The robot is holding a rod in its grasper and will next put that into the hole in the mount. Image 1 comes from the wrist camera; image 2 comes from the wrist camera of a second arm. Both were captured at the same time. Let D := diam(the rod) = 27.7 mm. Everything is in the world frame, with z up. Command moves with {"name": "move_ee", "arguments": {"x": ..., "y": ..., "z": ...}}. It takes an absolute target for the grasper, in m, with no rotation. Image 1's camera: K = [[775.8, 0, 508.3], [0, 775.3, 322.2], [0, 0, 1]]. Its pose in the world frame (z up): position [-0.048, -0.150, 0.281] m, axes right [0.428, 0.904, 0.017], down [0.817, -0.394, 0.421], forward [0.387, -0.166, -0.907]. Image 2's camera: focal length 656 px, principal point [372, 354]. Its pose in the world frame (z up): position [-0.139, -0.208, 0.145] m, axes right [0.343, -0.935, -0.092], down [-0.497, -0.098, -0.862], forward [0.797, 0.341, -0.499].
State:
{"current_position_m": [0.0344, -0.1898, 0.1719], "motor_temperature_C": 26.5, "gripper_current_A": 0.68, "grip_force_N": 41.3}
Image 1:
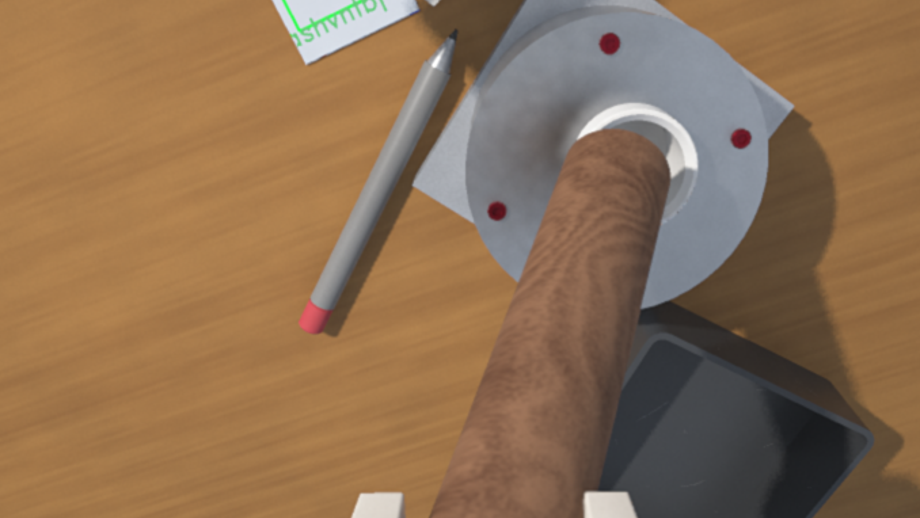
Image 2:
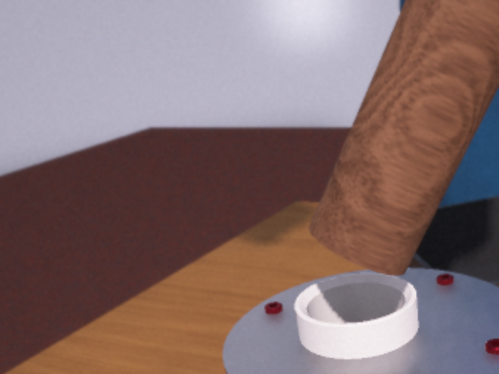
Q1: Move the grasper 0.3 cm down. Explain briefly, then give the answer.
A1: Now at [0.0344, -0.1898, 0.1719]
Move by [0.0000, 0.0000, -0.0030]
x: 0.0344 + 0.0000 = 0.0344
y: -0.1898 + 0.0000 = -0.1898
z: 0.1719 - 0.0030 = 0.1689
Answer: {"name": "move_ee", "arguments": {"x": 0.0344, "y": -0.1898, "z": 0.1689}}
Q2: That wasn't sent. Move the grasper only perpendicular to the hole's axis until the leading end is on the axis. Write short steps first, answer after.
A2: Now at [0.0344, -0.1898, 0.1719]
Move by [0.0073, 0.0056, 0.0000]
x: 0.0344 + 0.0073 = 0.0417
y: -0.1898 + 0.0056 = -0.1842
z: 0.1719 + 0.0000 = 0.1719
Answer: {"name": "move_ee", "arguments": {"x": 0.0417, "y": -0.1842, "z": 0.1719}}
